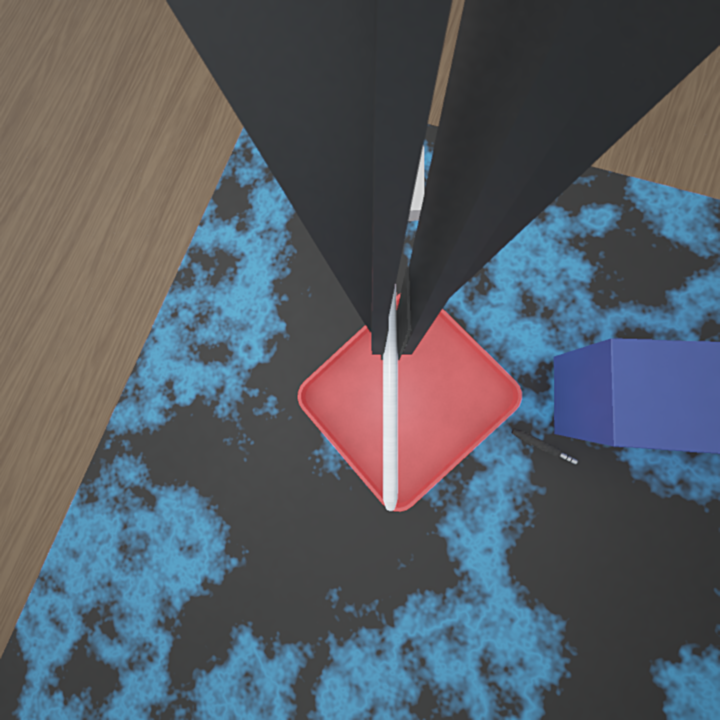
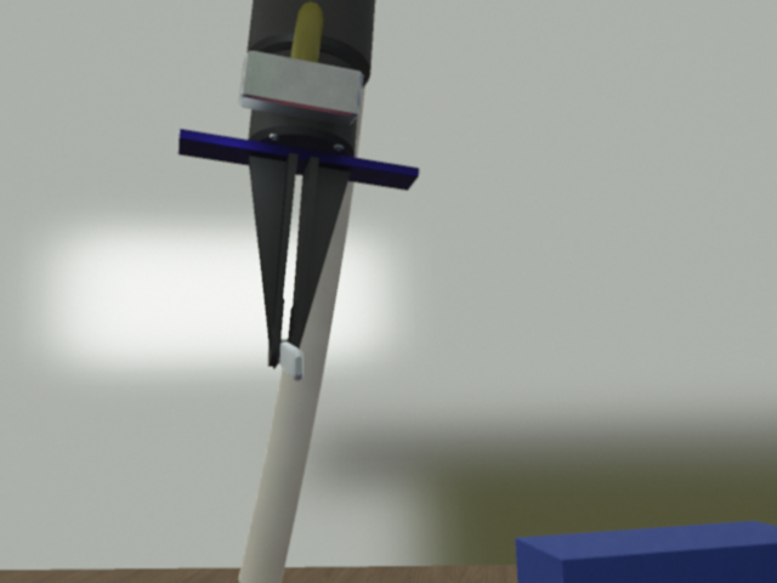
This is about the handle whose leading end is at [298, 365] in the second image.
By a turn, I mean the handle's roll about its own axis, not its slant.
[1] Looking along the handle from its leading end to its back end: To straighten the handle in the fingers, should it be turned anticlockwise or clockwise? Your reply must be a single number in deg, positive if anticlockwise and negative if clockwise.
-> -7

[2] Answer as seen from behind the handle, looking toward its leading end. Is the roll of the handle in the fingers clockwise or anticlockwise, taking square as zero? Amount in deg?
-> 7 degrees clockwise

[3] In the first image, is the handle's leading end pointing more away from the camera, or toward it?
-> away
